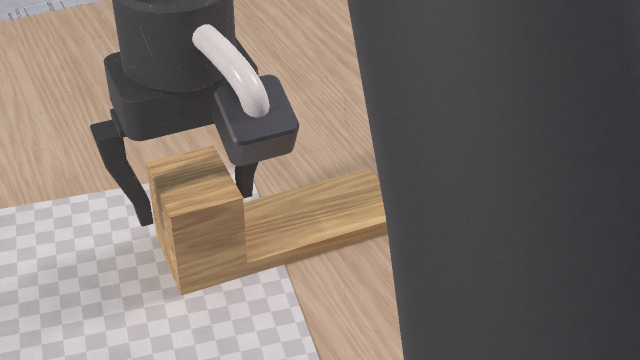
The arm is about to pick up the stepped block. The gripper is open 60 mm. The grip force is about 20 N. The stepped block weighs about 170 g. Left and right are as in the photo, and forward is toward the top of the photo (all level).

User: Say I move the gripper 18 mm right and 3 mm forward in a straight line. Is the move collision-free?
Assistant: No.
